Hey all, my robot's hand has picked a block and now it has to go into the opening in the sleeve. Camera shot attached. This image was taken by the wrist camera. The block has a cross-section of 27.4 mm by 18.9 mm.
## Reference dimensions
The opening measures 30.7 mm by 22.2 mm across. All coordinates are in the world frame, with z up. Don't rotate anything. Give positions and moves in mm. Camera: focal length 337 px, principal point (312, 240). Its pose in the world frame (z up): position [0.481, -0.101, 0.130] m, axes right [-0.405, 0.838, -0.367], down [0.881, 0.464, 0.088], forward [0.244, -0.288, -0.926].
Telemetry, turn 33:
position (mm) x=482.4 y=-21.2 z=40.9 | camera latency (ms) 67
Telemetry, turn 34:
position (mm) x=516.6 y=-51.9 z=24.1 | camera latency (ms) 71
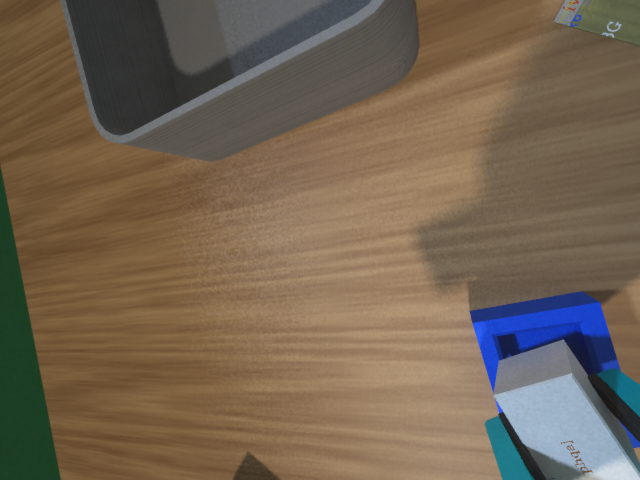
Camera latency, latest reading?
71 ms
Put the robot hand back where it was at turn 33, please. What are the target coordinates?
x=482.4 y=-21.2 z=40.9
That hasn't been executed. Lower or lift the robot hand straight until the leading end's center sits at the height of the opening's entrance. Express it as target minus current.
x=0.0 y=0.0 z=-2.6
